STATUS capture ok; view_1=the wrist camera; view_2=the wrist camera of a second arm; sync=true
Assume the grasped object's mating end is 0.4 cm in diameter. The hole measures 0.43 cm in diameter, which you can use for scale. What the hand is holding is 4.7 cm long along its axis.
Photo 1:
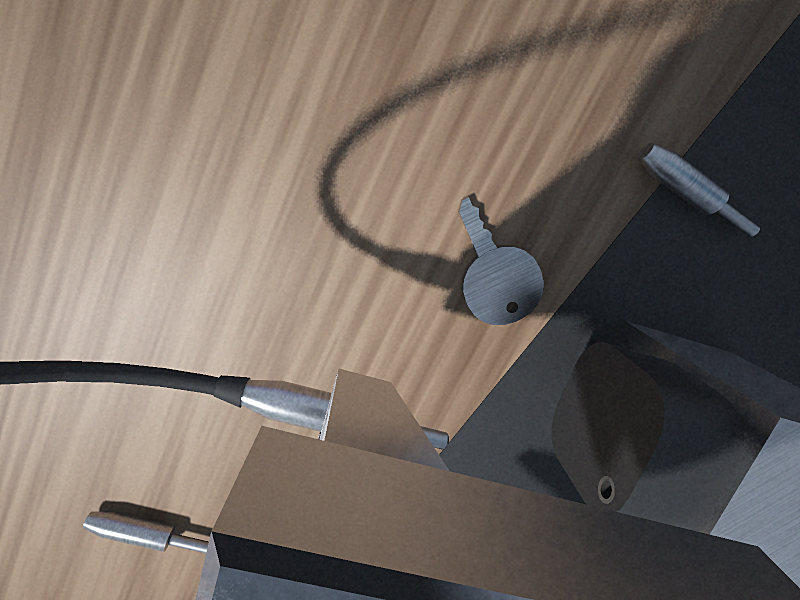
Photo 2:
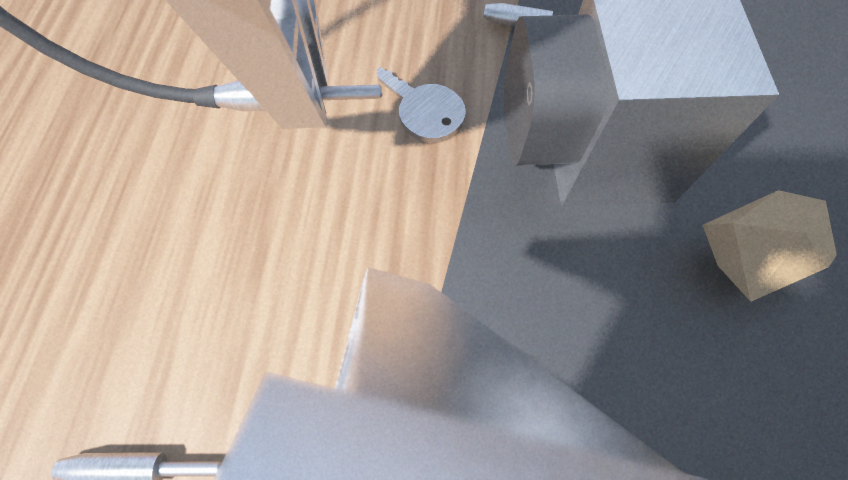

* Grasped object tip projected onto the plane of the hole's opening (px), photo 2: (528,87)
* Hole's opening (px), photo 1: (606,489)
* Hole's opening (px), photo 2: (529,94)
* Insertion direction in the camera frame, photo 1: [0.95, 0.27, 0.13]
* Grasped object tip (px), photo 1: (447,441)
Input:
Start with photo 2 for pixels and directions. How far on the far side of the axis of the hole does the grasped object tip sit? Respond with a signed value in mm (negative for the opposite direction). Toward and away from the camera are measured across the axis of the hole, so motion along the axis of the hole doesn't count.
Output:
1.7
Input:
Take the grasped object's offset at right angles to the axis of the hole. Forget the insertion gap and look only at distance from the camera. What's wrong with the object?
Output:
Too far from the camera.
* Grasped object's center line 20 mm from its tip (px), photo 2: (313,93)
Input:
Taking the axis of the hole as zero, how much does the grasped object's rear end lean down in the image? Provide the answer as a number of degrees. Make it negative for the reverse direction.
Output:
0
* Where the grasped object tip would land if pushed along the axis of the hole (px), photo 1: (610,481)
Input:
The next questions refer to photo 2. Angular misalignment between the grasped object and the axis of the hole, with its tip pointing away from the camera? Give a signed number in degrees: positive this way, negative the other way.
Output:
0
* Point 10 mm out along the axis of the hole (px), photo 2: (495,95)
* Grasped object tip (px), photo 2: (381,91)
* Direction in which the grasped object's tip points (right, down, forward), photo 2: [1.00, -0.04, 0.03]
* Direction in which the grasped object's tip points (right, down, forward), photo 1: [0.95, 0.27, 0.13]
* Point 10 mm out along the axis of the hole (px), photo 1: (569,481)
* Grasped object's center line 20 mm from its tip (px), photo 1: (365,421)
